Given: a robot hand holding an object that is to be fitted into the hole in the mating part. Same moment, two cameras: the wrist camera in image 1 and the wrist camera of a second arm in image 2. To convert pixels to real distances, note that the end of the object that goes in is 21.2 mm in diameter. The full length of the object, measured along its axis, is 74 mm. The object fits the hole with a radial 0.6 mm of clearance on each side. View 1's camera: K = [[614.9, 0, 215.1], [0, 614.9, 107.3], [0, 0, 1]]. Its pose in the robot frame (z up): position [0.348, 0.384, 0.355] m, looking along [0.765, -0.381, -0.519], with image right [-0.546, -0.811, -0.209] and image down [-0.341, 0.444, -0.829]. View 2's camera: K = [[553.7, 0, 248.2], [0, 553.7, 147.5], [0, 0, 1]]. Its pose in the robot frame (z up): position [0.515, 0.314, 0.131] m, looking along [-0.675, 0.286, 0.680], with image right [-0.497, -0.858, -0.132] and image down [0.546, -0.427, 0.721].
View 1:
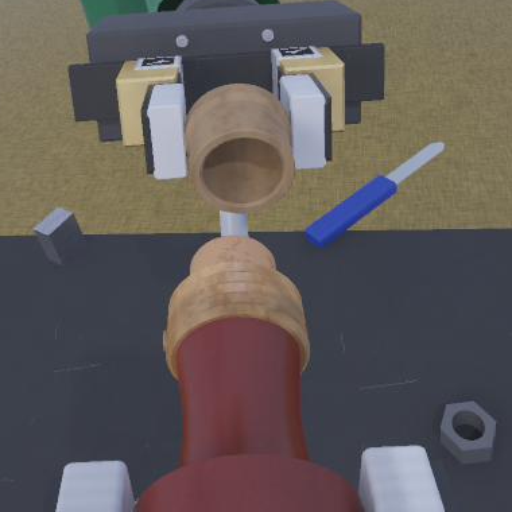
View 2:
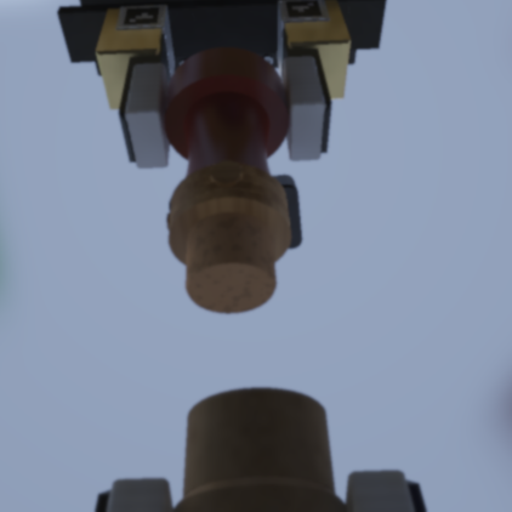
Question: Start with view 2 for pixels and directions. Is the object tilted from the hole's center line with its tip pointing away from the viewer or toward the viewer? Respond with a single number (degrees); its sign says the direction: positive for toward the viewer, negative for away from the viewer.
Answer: 1
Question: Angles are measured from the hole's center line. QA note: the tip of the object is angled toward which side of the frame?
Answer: Right
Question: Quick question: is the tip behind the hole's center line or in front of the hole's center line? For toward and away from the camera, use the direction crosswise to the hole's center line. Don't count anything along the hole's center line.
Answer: In front
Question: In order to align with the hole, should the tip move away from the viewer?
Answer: Yes
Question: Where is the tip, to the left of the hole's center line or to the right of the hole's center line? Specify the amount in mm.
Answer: 5 mm left
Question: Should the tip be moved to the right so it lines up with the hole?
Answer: Yes
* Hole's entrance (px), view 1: [243, 173]
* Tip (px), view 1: [232, 265]
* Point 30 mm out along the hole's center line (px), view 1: [254, 252]
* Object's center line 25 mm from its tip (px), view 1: [237, 350]
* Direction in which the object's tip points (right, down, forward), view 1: [-0.02, -0.50, 0.87]
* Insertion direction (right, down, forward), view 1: [-0.05, -0.52, 0.85]
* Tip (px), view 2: [231, 290]
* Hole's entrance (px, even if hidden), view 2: [256, 416]
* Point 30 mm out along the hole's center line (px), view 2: [253, 291]
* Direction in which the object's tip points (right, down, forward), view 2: [0.05, 0.67, -0.74]
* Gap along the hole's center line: 24 mm
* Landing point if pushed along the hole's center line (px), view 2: [230, 397]
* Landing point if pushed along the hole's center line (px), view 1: [226, 202]
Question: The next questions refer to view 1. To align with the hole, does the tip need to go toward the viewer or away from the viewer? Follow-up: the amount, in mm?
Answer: 9 mm toward
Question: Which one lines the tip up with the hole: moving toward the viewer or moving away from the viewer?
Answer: Toward
